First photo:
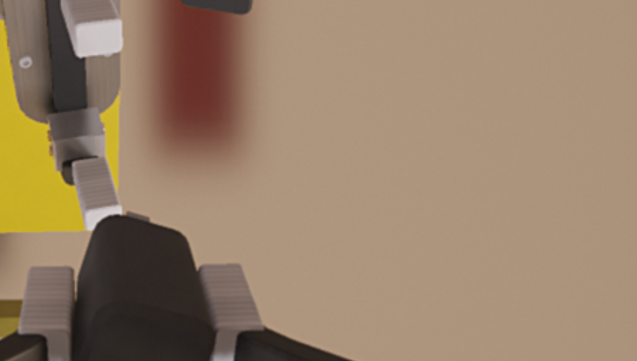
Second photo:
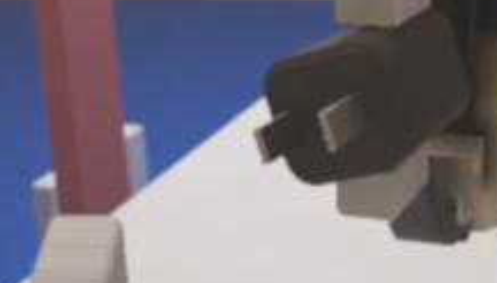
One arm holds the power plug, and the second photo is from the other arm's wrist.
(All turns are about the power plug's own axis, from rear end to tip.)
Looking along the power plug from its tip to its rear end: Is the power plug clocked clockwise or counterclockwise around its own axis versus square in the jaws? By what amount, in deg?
counterclockwise, 17.8°

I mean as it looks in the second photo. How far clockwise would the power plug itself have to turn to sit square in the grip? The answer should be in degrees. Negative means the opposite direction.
17.8

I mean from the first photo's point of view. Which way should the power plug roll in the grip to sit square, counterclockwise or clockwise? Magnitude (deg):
counterclockwise, 17.8°
